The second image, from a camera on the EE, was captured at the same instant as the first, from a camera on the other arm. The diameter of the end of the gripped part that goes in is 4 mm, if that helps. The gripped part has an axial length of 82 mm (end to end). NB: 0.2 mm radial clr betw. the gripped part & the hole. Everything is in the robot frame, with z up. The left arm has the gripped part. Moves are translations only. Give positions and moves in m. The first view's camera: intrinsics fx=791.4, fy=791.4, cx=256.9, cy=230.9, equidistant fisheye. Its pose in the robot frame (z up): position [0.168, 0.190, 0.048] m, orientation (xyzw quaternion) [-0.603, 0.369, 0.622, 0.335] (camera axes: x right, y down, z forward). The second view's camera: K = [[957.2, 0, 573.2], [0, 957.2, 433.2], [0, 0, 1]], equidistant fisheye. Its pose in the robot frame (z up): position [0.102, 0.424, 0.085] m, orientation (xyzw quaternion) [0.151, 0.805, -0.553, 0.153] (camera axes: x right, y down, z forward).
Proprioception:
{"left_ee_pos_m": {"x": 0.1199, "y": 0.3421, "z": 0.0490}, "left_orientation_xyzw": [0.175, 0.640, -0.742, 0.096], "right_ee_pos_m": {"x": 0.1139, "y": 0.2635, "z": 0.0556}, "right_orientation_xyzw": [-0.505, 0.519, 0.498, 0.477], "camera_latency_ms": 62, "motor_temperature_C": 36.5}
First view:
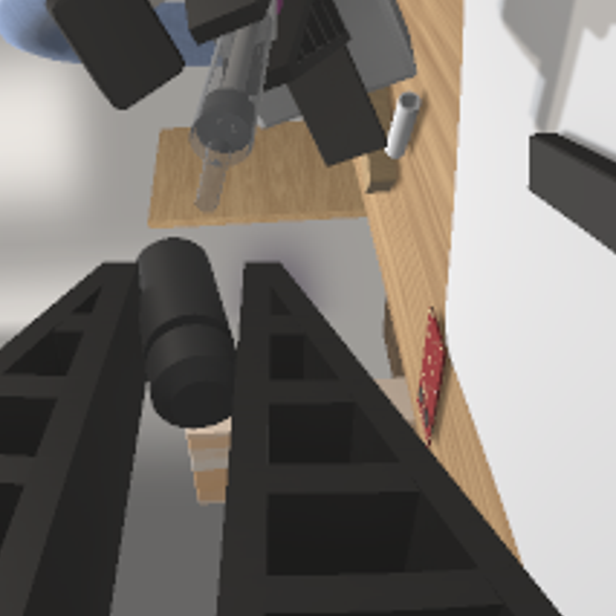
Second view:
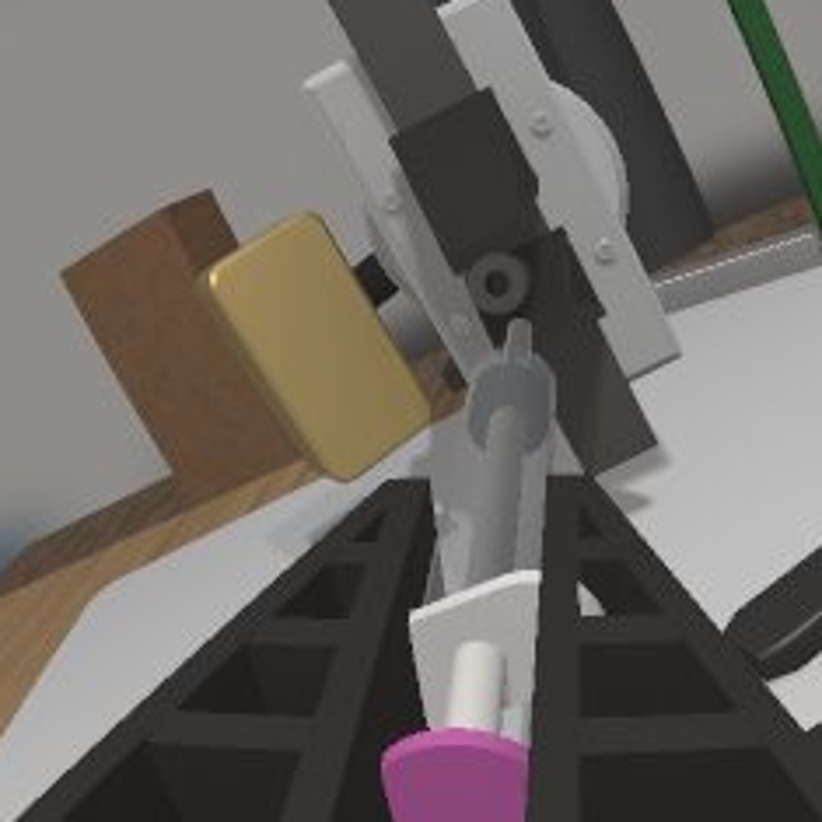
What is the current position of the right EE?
{"x": 0.1139, "y": 0.2635, "z": 0.0556}
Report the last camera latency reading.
62 ms
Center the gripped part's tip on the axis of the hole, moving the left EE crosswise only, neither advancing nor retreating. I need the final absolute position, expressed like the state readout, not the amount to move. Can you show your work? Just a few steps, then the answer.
Now at {"x": 0.1199, "y": 0.3421, "z": 0.0490}
Move by {"x": 0.0020, "y": -0.0013, "z": 0.0071}
x: 0.1199 + 0.0020 = 0.1219
y: 0.3421 - 0.0013 = 0.3408
z: 0.0490 + 0.0071 = 0.0561
So: {"x": 0.1219, "y": 0.3408, "z": 0.0561}
